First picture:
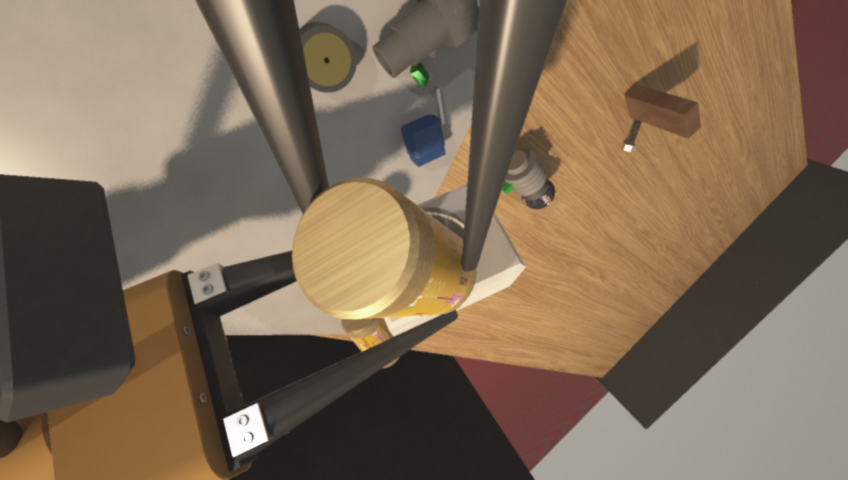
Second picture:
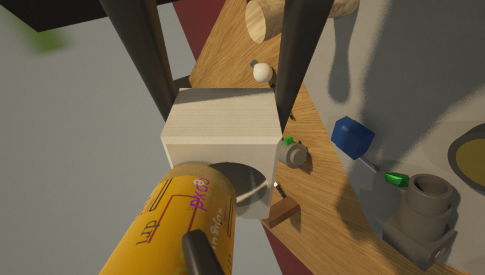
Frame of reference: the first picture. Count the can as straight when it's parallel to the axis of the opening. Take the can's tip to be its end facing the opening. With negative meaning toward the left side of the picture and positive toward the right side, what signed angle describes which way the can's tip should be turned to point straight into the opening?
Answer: -18°
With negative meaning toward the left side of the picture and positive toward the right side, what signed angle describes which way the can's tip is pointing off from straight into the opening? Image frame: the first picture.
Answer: +18°
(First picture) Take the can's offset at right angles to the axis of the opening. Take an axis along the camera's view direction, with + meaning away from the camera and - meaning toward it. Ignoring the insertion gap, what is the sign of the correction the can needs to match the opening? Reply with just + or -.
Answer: +
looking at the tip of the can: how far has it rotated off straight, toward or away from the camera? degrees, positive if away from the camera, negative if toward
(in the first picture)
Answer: +11°
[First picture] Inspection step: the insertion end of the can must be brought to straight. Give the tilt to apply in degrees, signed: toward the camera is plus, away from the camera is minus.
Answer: 11°
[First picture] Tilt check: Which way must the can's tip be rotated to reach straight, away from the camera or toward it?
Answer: The tip must be rotated 11° toward the camera.
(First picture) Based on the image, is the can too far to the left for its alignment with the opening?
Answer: No
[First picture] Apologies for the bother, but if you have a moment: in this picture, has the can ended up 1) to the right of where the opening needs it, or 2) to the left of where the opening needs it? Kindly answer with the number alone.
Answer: 1
